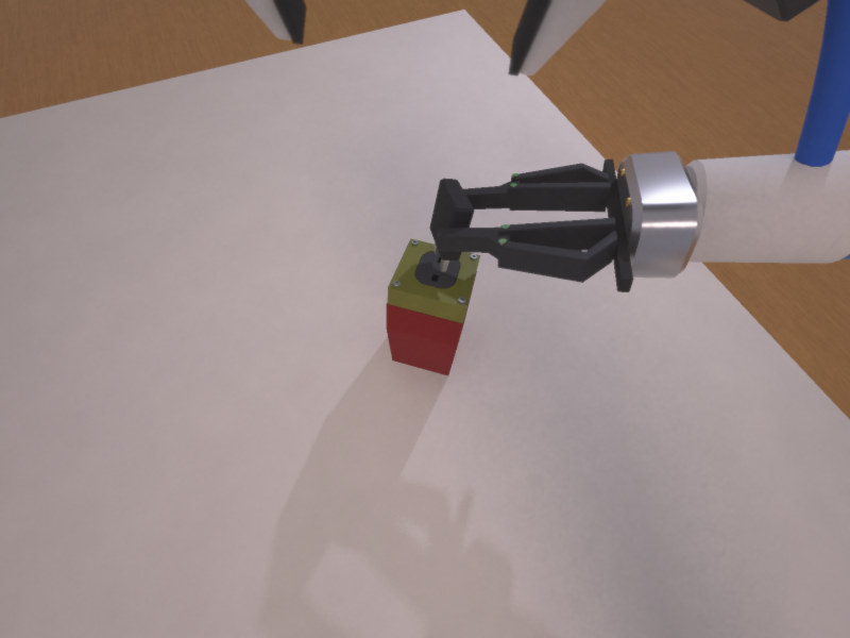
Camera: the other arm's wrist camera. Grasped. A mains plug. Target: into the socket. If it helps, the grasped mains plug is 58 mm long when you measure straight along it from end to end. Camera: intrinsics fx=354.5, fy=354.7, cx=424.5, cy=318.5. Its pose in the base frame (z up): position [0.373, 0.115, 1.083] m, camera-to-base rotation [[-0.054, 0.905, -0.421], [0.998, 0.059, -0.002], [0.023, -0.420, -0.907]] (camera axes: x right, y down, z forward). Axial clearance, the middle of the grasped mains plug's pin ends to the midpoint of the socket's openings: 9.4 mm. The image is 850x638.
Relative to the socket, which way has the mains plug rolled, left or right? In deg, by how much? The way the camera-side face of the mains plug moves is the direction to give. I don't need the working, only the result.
Right, 26°
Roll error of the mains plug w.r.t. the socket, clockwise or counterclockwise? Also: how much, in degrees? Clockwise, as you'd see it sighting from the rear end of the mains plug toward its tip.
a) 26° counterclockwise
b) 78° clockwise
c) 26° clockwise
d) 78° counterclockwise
a
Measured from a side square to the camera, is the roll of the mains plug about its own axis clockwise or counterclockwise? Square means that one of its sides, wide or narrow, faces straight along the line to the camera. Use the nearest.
Counterclockwise
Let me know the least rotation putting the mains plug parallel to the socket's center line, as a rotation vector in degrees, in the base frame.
[5, 4, 1]
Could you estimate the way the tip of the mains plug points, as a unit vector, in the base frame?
[0.32, -0.14, -0.94]
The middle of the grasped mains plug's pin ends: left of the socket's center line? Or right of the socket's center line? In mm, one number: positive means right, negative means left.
0
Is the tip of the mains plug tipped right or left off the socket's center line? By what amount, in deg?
Left, 4°
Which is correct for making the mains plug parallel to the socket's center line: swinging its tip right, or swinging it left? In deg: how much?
Right, 4°
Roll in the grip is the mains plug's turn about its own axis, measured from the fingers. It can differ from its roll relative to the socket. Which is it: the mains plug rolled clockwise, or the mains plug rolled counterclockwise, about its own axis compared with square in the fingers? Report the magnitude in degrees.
Counterclockwise, 26°
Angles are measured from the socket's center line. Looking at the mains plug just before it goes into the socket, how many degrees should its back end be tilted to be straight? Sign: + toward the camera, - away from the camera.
+5°
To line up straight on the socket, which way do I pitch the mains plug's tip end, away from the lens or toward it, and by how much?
Away from the lens, 5°
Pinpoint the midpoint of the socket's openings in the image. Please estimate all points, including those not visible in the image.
(438,268)
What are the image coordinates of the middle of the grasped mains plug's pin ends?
(439,260)
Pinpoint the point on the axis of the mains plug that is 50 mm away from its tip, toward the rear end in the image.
(454,203)
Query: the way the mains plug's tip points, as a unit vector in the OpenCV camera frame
[-0.18, 0.67, 0.72]
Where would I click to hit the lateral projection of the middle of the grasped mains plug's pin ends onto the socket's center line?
(439,260)
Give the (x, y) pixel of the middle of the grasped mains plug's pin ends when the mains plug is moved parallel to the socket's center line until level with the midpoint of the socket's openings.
(438,269)
